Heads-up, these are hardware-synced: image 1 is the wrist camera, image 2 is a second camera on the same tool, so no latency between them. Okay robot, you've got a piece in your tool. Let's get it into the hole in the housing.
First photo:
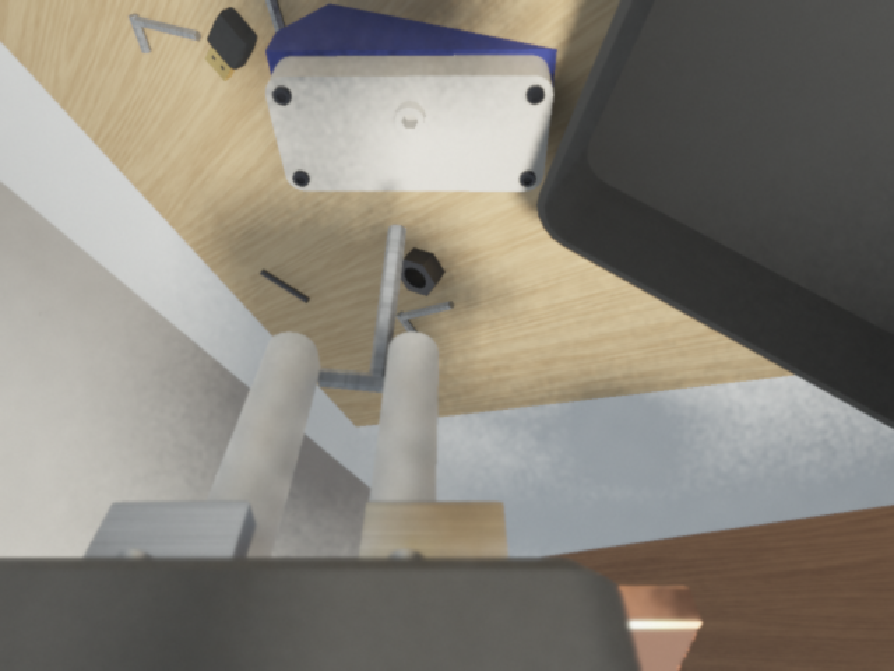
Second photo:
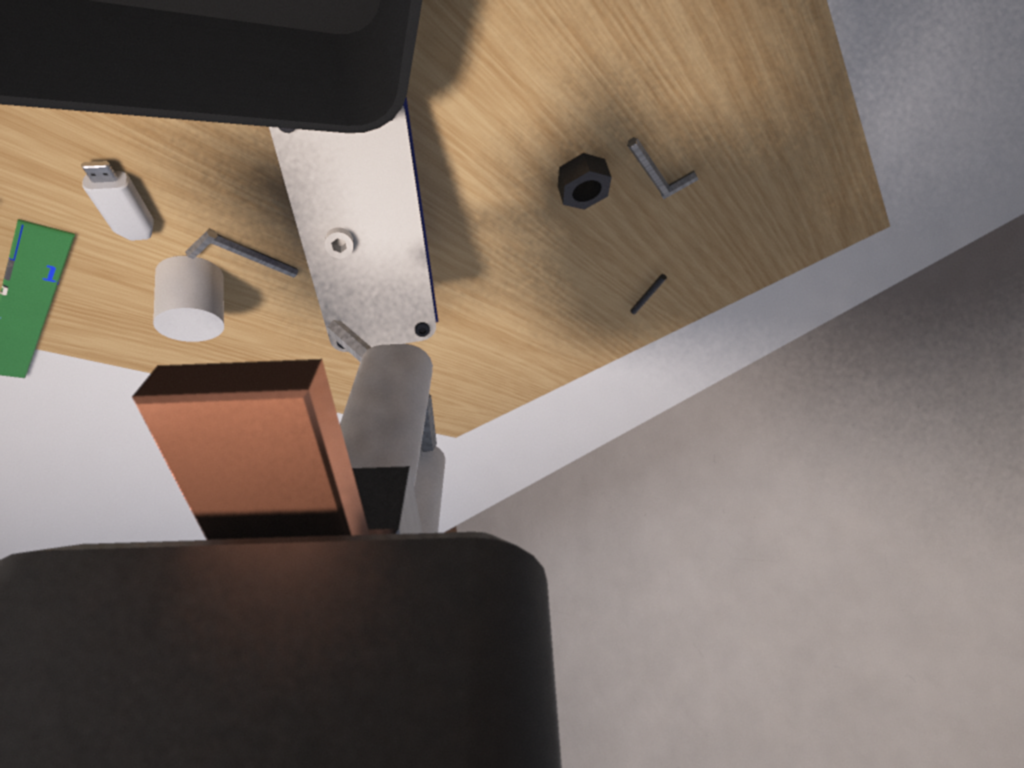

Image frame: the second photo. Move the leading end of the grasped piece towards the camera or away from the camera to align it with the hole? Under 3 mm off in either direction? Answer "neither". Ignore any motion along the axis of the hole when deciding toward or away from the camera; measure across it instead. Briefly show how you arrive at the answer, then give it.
The second photo: leading end at (334, 326), hole at (339, 245)
The first photo: leading end at (397, 227), hole at (409, 121)
Let g be the gap along the axis, d the offset away from the second photo's camera, and s the offset to the right in the second photo
s ≈ -0.3 mm
In the second photo it looks 21.0 mm out along the axis: 0.4 g + 0.92 d = 21.0
In the first photo it looks 25.3 mm out along the axis: 0.47 g - 0.05 d + 0.88 s = 25.3
Solving: g = 54.3 mm, d = -0.8 mm
So: neither
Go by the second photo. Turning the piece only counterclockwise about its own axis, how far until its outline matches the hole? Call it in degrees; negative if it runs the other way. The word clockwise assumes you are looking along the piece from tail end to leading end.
1
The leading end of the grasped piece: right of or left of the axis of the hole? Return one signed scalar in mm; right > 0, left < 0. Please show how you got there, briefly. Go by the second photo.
Leading end at (334, 326), hole at (339, 245)
Gap along the axis ≈ 53.9 mm
Pushed straight in, it lands at (338, 243)
Its miss has a component of 1.1 px left
Scale that way ≈ 3.1 px/mm
Offset = 1.1 / 3.1 = 0.4 mm
So: -0.4
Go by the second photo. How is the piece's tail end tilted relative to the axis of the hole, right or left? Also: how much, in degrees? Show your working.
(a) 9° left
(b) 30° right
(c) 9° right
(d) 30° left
Leading end at (334, 326)
30 mm back along its center line: (398, 383)
If it were straight, that would be at (331, 395)
The difference has a component of 66.9 px right
At about 4.43 px/mm, that's 66.9 / 4.43 = 15.1 mm
Its tail end leans asin(15.1 / 30) = 30° that way, so its leading end points left
So: b
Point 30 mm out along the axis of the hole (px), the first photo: (401, 175)
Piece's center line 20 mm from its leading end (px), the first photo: (387, 303)
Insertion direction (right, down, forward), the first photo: [0.03, -0.74, 0.67]
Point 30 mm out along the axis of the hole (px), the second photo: (337, 287)
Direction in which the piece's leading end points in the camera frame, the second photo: [-0.66, -0.51, 0.56]
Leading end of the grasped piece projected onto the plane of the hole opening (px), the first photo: (412, 121)
